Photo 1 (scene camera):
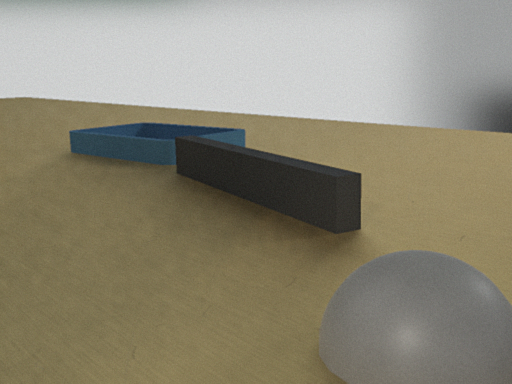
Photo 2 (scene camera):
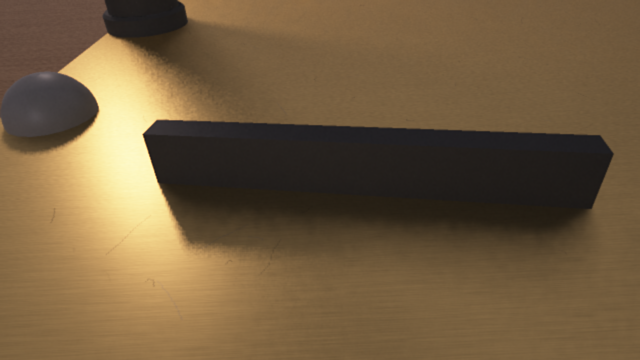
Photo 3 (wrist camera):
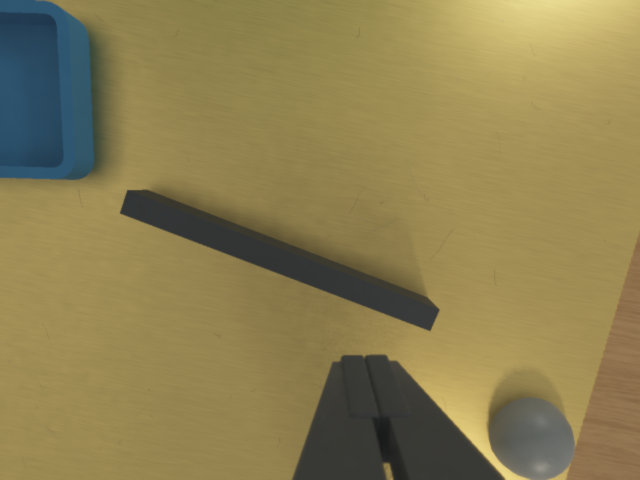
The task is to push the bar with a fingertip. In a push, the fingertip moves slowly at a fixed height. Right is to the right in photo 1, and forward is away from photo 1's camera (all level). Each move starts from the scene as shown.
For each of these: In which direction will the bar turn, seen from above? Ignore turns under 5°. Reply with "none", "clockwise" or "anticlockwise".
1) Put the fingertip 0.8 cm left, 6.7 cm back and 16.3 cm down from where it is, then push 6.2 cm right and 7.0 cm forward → anticlockwise
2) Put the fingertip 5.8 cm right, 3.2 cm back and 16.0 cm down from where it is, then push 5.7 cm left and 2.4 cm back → clockwise
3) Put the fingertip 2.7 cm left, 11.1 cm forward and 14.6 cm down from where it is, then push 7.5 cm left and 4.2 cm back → anticlockwise
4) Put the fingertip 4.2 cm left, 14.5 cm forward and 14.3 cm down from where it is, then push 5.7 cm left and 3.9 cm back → anticlockwise
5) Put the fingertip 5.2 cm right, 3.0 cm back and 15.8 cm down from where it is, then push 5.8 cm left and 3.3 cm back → clockwise
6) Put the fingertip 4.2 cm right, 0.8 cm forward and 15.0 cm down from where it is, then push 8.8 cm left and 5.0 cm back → clockwise
